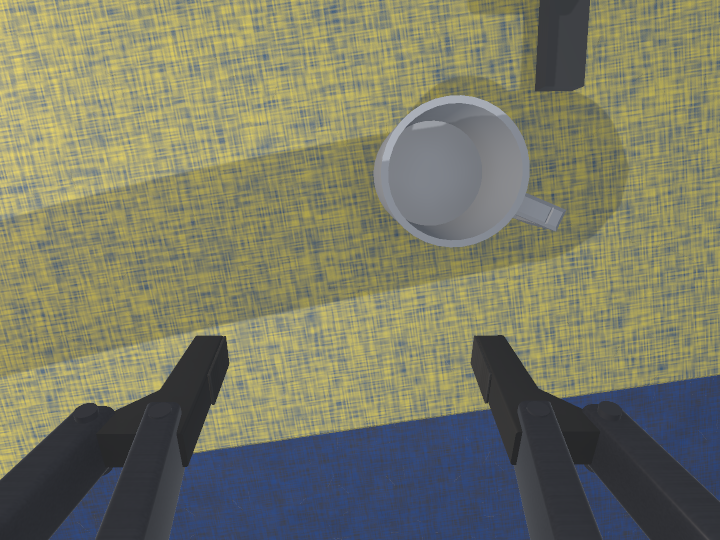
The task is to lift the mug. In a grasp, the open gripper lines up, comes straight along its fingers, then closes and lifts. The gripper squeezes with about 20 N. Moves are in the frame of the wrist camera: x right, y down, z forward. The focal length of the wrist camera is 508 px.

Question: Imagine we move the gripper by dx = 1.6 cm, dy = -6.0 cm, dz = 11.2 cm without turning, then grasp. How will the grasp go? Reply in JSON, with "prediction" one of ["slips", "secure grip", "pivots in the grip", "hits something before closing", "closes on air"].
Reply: {"prediction": "secure grip"}

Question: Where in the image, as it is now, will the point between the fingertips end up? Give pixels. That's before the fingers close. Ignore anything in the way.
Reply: [388, 191]
